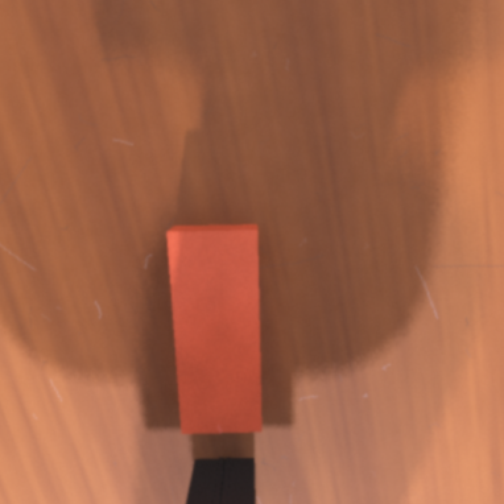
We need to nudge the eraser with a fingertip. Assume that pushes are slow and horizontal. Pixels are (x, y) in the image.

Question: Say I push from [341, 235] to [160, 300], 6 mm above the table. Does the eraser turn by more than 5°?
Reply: Yes
